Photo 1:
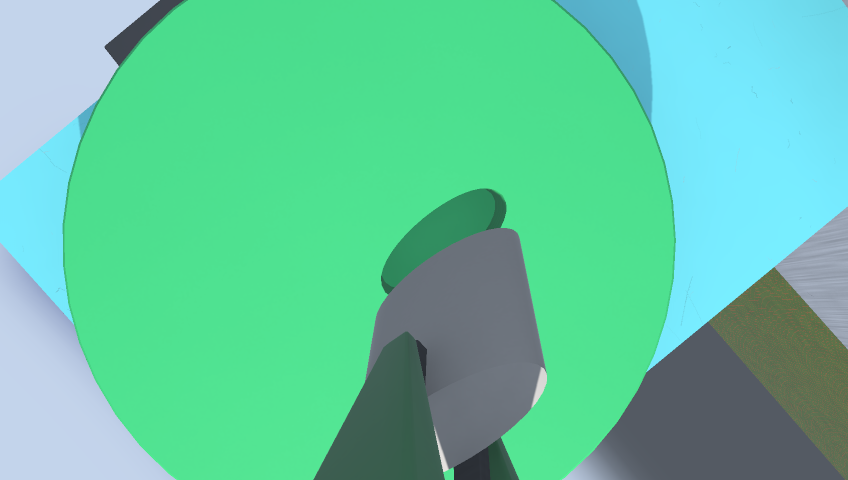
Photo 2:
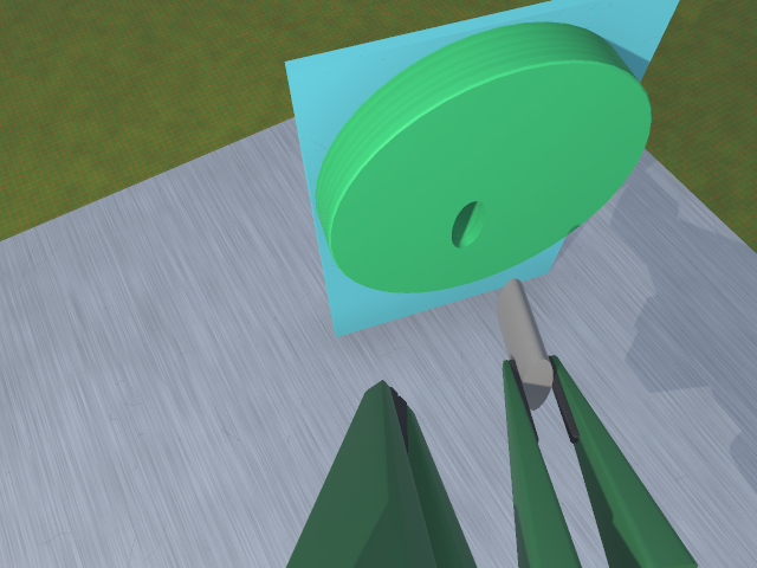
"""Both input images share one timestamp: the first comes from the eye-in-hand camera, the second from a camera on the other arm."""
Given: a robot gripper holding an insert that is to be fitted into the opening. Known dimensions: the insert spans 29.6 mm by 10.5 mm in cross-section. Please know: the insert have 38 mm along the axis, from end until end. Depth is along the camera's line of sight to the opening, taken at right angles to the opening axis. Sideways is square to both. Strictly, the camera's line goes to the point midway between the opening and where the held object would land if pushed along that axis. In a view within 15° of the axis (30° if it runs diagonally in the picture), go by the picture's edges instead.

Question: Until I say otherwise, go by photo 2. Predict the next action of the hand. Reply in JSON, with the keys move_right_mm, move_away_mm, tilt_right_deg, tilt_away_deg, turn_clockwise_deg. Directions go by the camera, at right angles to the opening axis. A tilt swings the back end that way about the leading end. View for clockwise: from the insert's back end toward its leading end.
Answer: {"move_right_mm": -1.3, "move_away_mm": 4.1, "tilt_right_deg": 6, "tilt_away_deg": 20, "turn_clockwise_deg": 0}
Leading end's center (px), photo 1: (445, 282)
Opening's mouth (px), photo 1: (443, 243)
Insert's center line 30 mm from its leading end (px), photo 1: (444, 392)
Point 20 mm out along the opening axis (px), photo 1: (452, 252)
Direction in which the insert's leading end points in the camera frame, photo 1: [0.03, -0.42, 0.91]
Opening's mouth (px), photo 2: (468, 225)
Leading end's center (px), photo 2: (510, 306)
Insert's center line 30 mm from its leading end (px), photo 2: (530, 368)
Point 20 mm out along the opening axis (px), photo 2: (486, 264)
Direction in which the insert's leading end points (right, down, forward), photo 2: [-0.07, -0.70, 0.71]
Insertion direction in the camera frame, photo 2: [-0.31, -0.83, 0.46]
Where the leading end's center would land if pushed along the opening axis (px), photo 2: (468, 220)
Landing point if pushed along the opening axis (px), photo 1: (429, 256)
